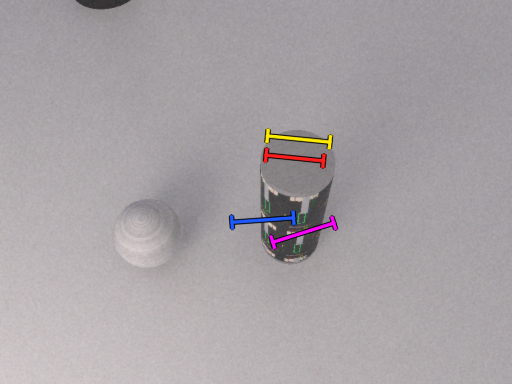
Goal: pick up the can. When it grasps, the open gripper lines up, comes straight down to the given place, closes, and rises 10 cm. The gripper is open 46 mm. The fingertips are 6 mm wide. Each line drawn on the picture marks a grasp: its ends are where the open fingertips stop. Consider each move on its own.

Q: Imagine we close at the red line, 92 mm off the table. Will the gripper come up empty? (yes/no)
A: yes

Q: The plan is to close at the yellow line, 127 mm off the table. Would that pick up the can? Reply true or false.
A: false
